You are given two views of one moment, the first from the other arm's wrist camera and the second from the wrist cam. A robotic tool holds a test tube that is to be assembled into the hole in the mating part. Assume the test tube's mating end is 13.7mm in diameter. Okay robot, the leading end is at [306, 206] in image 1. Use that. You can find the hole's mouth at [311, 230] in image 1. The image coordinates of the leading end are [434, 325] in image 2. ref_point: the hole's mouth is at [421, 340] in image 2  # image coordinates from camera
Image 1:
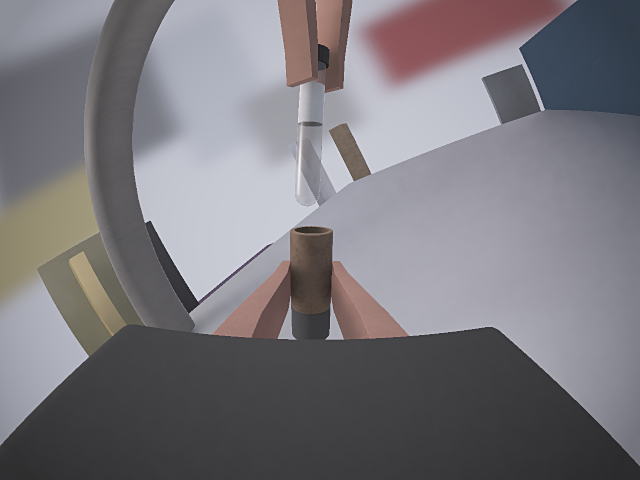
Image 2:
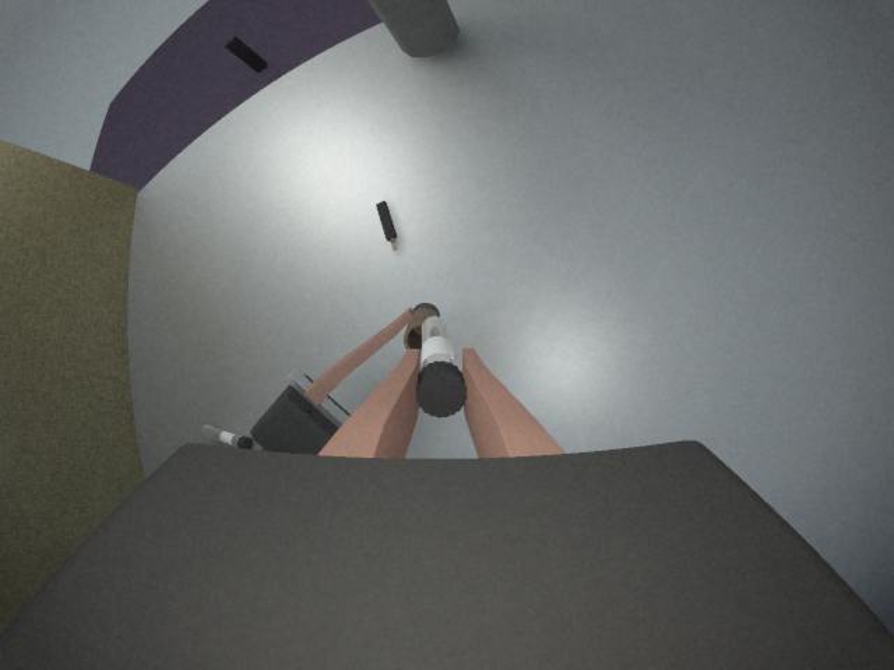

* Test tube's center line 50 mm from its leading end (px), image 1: [310, 116]
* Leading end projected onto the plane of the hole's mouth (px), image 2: [434, 321]
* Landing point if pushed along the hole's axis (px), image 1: [306, 225]
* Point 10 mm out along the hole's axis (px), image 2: [420, 345]

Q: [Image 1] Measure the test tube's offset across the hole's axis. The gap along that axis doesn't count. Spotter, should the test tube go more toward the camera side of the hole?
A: Yes

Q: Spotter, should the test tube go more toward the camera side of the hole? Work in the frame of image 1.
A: Yes

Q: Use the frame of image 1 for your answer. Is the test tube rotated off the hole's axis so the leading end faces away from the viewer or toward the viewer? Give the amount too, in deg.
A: Toward, 2 degrees
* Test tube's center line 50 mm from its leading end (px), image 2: [437, 354]
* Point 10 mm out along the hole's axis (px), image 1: [311, 210]
